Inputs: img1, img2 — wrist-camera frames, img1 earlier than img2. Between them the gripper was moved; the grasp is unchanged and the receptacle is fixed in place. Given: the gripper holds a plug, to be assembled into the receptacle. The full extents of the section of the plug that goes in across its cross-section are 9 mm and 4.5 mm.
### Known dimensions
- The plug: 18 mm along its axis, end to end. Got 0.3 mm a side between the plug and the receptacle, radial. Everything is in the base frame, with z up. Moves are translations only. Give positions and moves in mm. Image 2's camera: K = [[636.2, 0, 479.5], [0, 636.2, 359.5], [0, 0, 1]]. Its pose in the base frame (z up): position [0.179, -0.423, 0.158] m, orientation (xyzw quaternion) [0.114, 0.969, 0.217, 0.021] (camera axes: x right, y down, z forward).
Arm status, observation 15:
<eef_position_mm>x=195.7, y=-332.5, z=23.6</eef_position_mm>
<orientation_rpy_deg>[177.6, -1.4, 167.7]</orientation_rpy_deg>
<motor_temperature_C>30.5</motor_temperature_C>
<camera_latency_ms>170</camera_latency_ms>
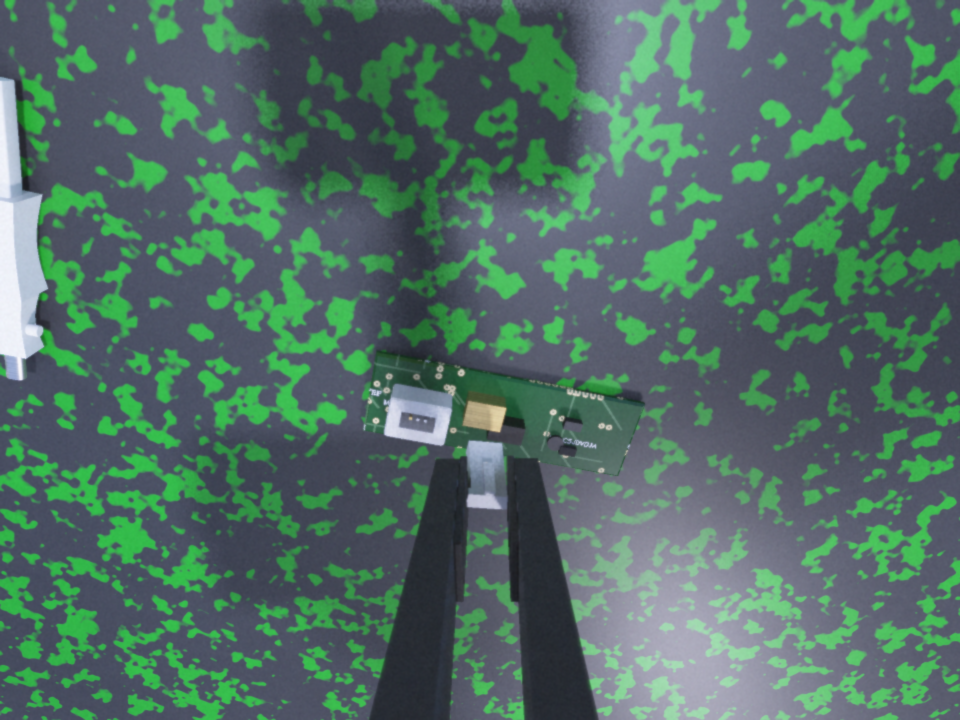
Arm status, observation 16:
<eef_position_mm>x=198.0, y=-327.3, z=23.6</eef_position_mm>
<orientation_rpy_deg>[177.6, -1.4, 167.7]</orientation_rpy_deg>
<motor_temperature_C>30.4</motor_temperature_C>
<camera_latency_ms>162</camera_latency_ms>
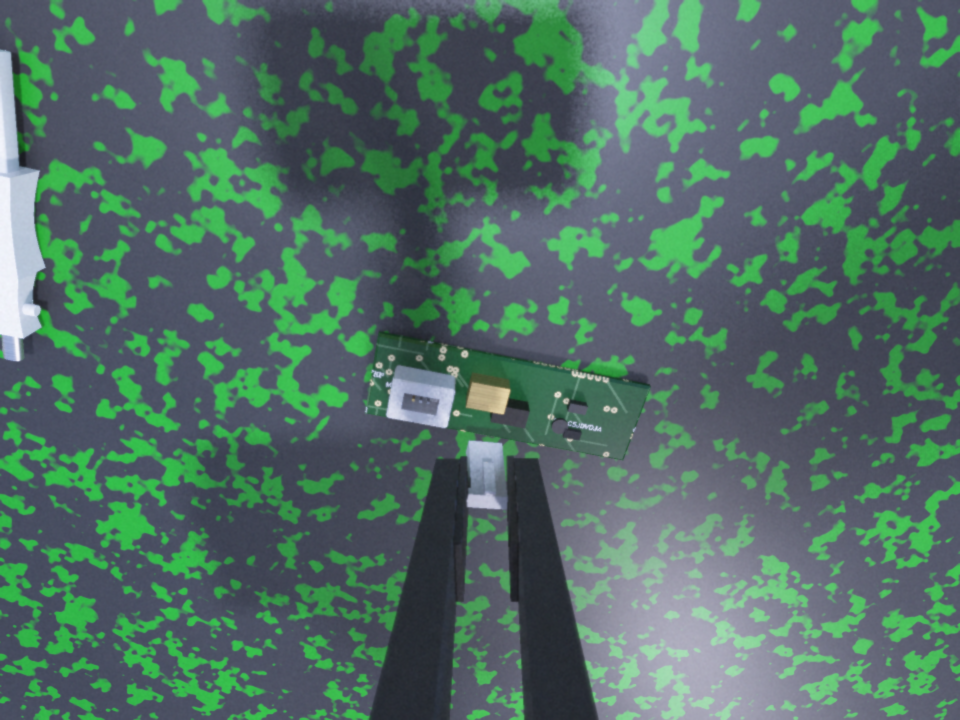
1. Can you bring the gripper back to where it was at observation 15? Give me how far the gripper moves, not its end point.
x=-2.3, y=-5.2, z=0.0
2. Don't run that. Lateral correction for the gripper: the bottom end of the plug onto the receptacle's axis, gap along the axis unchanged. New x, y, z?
x=211.6, y=-342.8, z=23.6
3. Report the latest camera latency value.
162 ms
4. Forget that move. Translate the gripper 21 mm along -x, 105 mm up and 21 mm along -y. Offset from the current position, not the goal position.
x=-21.0, y=-21.0, z=105.0
